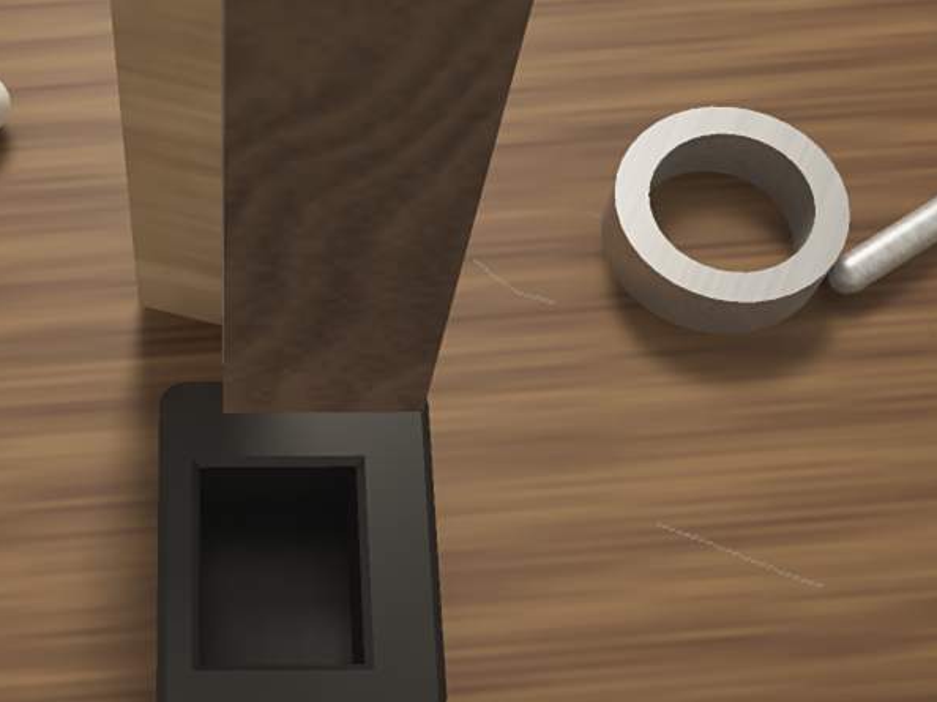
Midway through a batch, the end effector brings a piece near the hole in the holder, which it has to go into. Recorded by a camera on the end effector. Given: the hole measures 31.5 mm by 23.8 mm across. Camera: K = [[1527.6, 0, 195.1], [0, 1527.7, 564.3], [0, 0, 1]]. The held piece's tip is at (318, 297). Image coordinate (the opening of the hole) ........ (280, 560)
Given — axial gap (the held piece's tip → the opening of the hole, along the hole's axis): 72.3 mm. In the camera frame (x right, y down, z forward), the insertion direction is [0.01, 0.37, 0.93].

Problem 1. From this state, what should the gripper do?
It's lined up and straight, so guide it straight in.

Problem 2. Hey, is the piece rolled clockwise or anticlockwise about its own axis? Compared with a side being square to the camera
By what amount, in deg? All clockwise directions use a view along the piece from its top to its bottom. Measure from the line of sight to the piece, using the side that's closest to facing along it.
Anticlockwise, 7 deg

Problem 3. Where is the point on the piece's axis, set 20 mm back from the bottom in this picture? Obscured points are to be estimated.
(331, 180)

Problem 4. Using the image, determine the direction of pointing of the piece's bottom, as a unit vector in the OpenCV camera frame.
[0.01, 0.37, 0.93]

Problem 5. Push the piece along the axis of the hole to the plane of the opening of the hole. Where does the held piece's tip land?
(288, 556)

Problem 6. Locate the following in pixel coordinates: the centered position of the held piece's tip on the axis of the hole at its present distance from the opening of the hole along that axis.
(306, 301)
